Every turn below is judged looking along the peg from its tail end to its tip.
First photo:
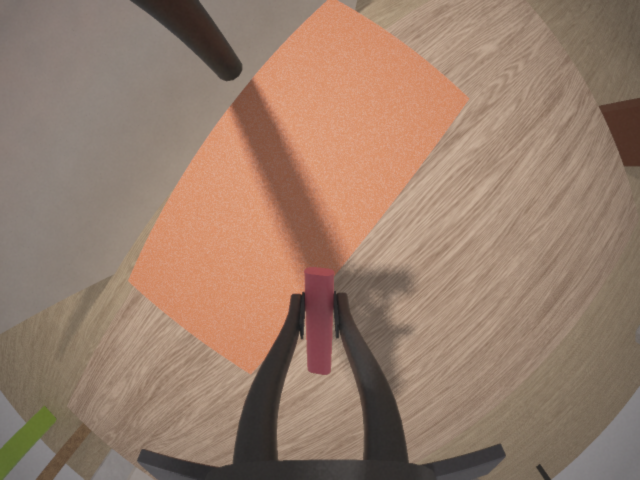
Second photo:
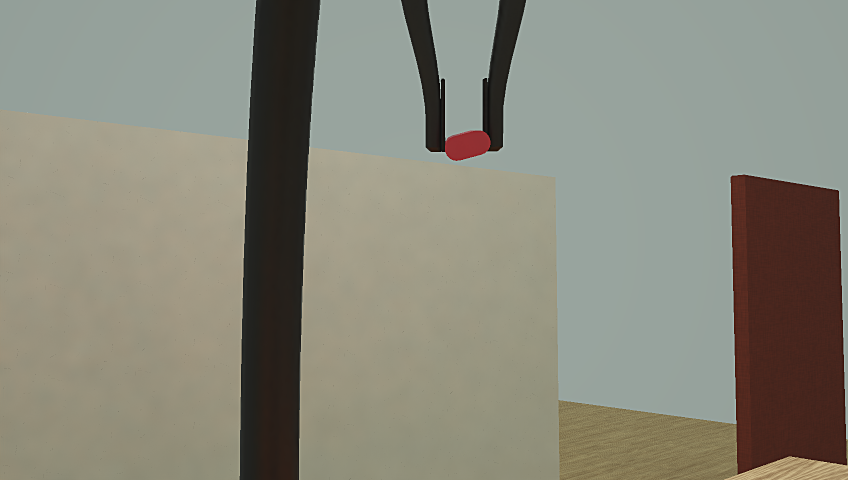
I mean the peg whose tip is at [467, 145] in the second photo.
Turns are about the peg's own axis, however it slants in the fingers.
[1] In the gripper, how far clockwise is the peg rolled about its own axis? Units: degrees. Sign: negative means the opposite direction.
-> 14
